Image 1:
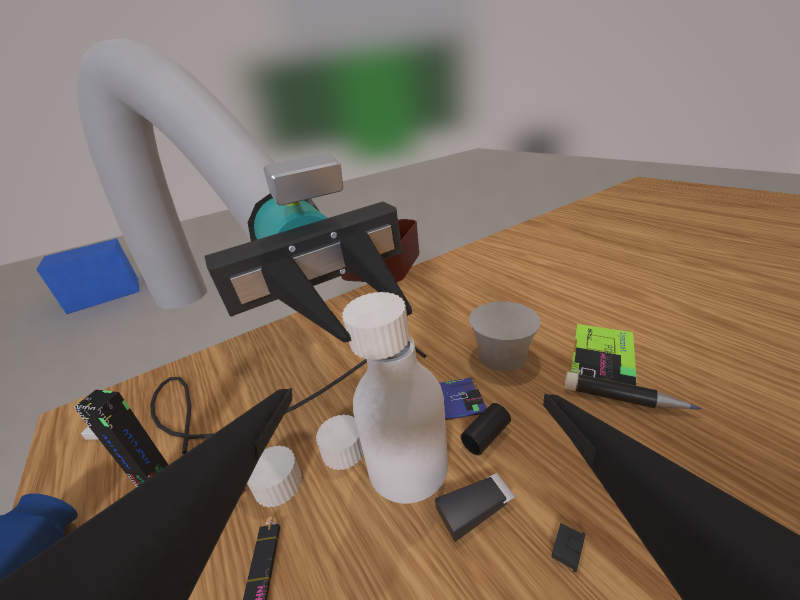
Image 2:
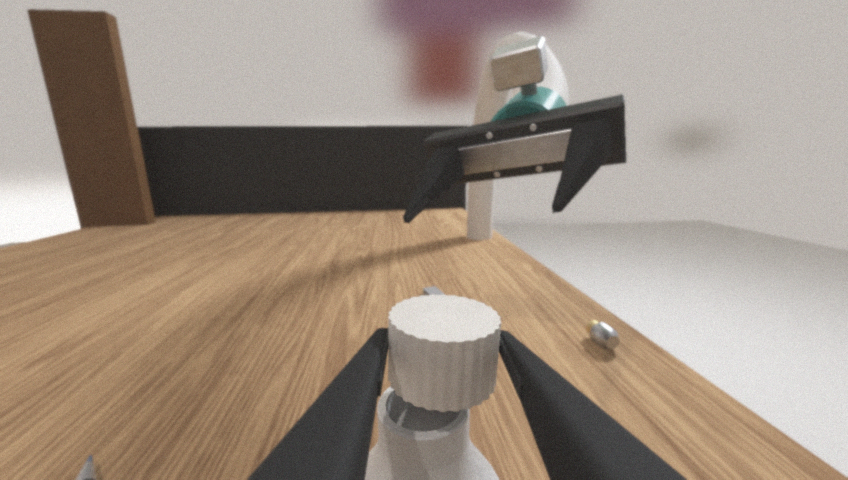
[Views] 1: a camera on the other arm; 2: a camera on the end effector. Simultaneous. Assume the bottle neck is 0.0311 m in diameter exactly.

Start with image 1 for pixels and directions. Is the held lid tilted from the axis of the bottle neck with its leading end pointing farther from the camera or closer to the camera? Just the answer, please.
farther
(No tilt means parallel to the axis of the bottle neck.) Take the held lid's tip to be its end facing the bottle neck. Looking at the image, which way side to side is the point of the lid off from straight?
Right
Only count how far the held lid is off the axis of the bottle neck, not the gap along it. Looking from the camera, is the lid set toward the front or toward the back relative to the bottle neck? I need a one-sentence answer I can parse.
It is set toward the front.
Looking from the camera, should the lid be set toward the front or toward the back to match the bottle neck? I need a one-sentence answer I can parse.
It should be set toward the back.
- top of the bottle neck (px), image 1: [389, 346]
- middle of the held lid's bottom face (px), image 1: [379, 339]
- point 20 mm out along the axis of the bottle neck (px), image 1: [385, 319]
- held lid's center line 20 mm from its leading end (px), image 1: [374, 311]
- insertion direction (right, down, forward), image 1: [0.11, 0.86, 0.50]
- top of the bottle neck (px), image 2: [423, 402]
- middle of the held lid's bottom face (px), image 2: [441, 375]
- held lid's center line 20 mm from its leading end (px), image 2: [444, 320]
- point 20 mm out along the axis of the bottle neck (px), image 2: [422, 349]
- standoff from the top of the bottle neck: 9 mm
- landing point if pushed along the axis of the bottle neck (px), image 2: [441, 398]
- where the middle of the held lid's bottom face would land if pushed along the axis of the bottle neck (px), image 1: [381, 351]
